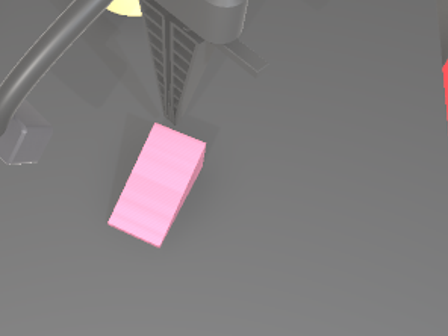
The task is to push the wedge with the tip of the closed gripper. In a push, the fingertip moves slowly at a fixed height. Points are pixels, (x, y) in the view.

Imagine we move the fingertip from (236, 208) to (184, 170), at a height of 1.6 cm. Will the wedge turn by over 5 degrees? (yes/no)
yes
